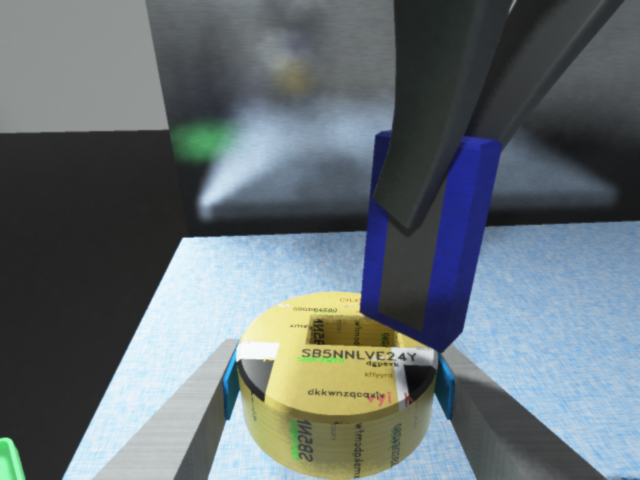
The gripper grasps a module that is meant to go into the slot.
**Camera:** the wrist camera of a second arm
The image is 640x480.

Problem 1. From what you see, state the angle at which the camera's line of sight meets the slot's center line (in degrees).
54.1°
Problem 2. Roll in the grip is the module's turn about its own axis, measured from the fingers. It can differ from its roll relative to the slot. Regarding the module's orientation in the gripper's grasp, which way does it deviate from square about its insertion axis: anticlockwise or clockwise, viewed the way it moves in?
Anticlockwise
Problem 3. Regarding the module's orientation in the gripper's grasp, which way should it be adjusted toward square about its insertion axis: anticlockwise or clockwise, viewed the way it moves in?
Clockwise
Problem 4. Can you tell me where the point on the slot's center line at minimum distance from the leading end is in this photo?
(354,304)
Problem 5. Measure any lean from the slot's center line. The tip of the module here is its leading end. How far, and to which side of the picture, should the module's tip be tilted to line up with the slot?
2.9° to the right
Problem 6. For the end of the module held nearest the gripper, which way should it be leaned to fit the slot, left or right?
left
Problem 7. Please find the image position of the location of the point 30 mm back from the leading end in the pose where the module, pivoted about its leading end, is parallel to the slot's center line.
(416,242)
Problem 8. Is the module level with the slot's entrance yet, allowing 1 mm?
no
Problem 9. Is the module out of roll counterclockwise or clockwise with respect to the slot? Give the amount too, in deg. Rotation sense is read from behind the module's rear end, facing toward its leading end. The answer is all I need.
clockwise, 37.4°
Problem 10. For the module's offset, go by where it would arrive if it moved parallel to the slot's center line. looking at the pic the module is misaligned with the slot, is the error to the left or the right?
to the right
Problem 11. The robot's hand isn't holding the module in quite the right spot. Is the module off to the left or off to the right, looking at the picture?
It's off to the right.
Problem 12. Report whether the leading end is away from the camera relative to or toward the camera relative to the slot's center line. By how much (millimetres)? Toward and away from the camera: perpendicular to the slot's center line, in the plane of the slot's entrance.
toward, 9.9 mm
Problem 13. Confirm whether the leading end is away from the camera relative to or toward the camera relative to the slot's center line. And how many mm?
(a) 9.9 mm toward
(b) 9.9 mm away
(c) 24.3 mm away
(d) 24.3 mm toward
a
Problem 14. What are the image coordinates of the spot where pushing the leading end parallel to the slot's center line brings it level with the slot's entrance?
(406,351)
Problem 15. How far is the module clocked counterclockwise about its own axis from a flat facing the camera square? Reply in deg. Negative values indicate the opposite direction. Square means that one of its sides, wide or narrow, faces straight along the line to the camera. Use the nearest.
-25.4
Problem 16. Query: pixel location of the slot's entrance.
(354,329)
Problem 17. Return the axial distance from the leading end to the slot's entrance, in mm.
11.1 mm
